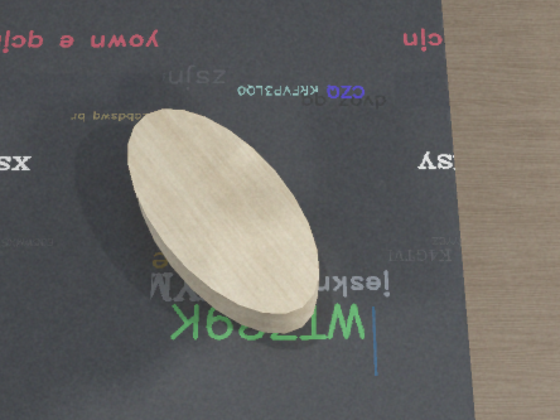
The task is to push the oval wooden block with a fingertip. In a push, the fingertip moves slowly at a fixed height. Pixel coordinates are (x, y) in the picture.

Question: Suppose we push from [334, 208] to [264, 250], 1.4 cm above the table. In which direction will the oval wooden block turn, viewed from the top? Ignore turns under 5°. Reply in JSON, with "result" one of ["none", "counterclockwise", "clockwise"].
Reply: {"result": "clockwise"}
